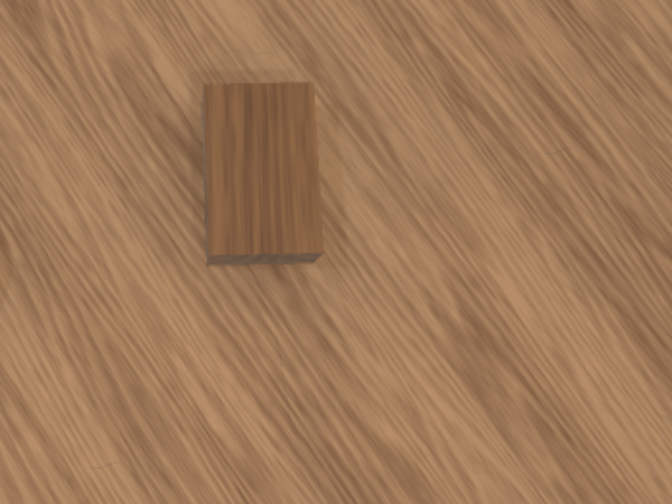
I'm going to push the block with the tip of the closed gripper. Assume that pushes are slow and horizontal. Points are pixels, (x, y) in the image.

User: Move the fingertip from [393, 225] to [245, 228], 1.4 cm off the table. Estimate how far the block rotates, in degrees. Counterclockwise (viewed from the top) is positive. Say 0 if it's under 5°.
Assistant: -42
